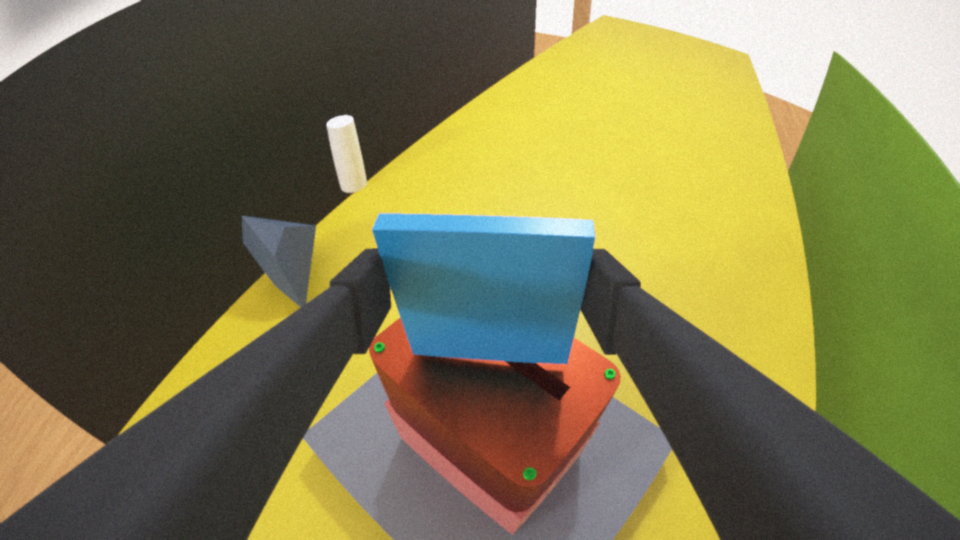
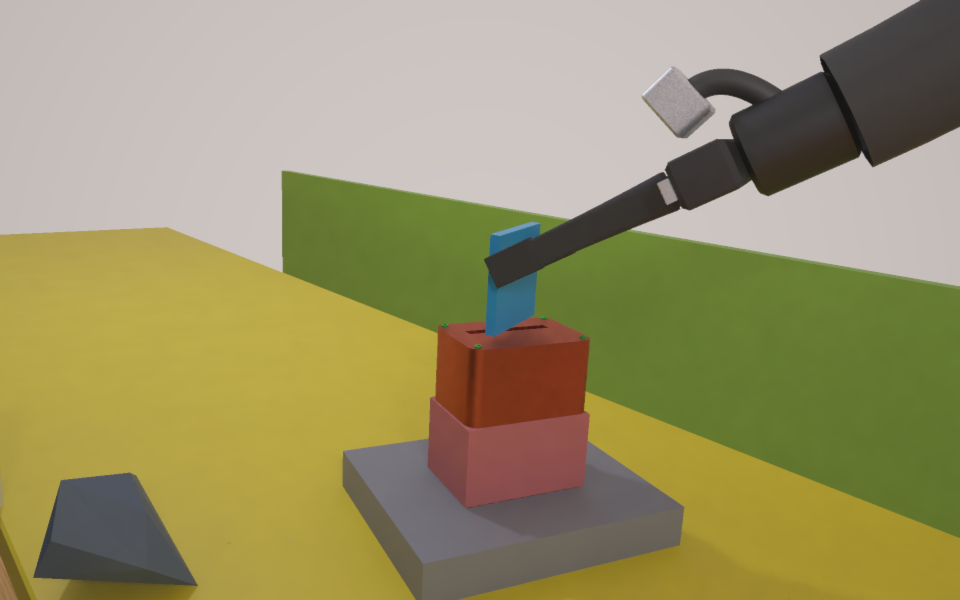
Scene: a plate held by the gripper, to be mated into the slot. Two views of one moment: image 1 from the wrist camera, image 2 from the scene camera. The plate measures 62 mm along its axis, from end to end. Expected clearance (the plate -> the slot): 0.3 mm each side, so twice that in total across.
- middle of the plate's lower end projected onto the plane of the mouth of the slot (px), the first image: (489, 359)

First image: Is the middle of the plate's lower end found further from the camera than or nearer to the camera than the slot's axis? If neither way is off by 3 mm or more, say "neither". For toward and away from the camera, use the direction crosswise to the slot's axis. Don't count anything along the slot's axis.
nearer
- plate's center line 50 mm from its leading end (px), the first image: (483, 257)
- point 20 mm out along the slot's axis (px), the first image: (506, 319)
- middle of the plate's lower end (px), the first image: (490, 352)

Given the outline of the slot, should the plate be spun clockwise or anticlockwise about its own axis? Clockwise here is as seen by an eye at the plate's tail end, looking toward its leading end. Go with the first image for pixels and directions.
clockwise
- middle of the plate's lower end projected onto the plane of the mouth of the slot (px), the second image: (510, 332)

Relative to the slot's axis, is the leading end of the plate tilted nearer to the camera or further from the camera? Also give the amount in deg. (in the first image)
further, 1°

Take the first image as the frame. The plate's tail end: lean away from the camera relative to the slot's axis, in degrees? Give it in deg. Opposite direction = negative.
-1
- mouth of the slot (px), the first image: (504, 350)
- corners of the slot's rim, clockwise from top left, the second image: (465, 331), (543, 325), (548, 327), (469, 334)
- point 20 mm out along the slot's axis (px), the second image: (509, 299)

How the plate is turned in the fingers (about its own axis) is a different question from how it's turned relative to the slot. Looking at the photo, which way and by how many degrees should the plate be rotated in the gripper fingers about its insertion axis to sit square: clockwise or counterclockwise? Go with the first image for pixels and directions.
counterclockwise, 6°
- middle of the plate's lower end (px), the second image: (510, 324)
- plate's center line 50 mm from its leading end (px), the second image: (515, 247)
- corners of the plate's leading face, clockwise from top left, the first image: (416, 339), (567, 349), (567, 364), (413, 354)
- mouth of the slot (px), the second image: (507, 329)
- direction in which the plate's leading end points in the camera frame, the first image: [0.05, 0.67, 0.74]

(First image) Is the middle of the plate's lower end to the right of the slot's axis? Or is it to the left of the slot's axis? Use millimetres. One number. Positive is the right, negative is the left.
-5.3
